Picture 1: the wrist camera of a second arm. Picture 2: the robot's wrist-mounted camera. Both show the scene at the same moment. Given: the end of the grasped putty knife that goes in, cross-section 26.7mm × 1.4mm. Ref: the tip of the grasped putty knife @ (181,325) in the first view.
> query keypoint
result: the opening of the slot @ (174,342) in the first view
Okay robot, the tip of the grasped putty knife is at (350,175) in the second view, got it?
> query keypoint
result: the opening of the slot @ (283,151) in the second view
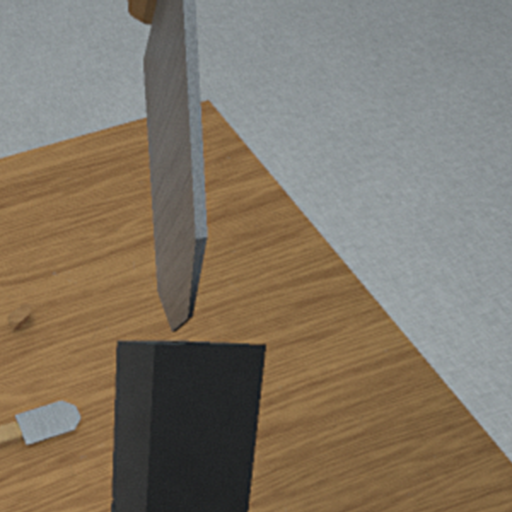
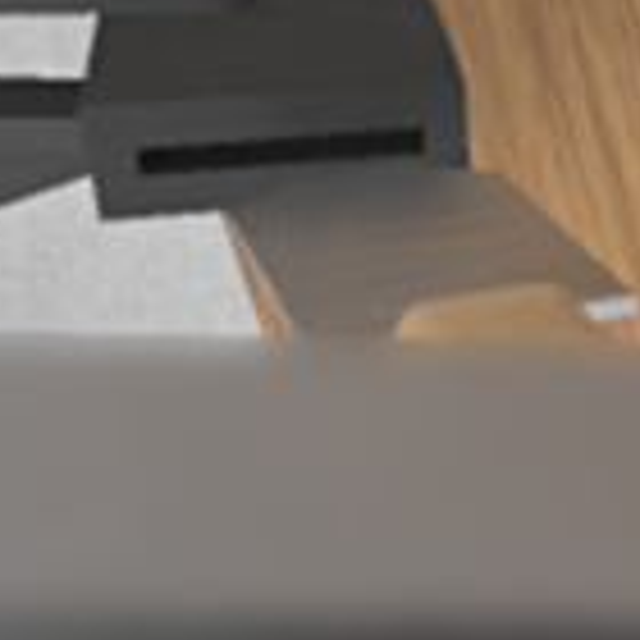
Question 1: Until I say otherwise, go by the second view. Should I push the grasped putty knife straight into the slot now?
Not yet. Swing the grasped putty knife's back end 10° left and 5° to the far side, pivoting on its tip. Shift the grasped putty knife 6.2 mm left and 2.3 mm to the near side. Then guide it straight in.
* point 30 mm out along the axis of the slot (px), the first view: (190,88)
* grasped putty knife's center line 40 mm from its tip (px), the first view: (164,28)
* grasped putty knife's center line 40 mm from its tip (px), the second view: (465,314)
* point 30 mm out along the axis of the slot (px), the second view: (296,282)
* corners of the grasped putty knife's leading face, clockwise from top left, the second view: (295,179), (403,164), (403,171), (296,186)
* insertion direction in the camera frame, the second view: [-0.25, -0.50, 0.83]
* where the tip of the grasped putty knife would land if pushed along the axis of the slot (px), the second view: (348,166)
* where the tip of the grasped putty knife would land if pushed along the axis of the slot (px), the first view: (180,341)
